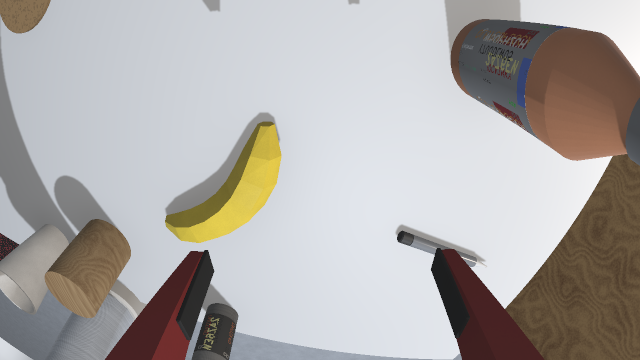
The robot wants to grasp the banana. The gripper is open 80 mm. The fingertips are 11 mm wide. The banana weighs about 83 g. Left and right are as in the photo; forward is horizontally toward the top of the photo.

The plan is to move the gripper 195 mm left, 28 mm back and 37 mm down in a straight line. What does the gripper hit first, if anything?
Nothing
